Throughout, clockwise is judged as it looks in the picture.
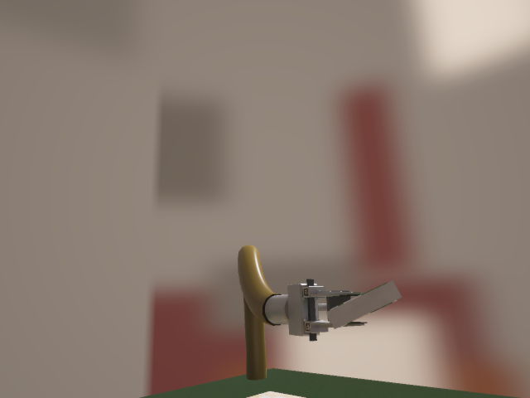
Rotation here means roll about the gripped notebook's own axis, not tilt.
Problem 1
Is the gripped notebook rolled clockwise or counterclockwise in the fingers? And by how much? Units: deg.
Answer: counterclockwise, 23°
